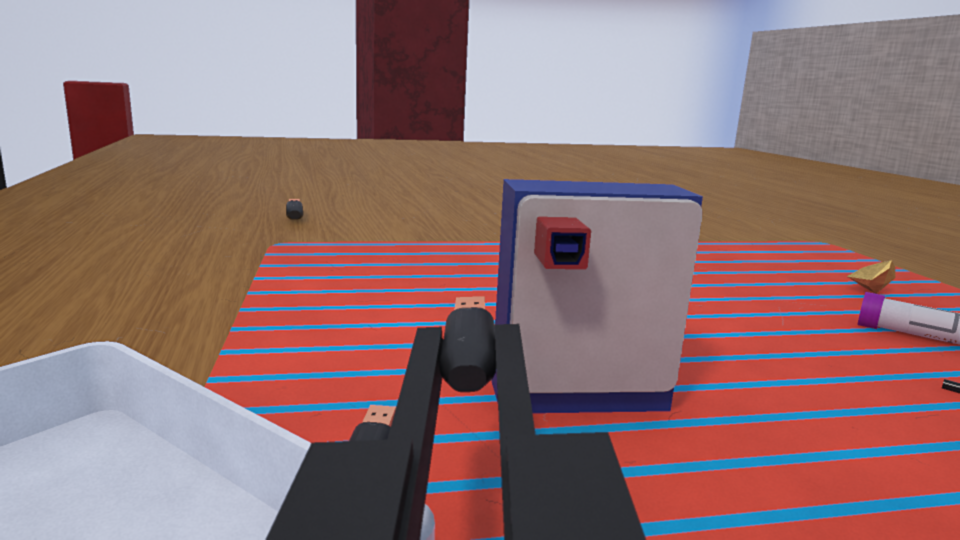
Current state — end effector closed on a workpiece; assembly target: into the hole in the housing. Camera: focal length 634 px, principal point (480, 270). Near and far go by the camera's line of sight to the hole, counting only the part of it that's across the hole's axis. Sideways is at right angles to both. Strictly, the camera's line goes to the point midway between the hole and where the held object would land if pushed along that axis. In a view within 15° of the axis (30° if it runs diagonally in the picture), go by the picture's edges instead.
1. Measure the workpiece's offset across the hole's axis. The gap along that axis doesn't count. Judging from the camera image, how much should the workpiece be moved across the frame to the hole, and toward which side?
32 mm toward the right
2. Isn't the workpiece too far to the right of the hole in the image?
No
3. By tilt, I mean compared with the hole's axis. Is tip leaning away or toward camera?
away
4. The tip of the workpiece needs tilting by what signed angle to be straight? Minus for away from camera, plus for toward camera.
+3.7°
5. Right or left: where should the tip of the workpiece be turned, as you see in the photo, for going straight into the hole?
left
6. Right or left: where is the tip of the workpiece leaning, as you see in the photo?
right
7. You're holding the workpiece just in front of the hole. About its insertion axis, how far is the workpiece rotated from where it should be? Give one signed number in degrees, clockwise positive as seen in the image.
-5.3°
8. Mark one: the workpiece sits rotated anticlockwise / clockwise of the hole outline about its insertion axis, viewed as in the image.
anticlockwise
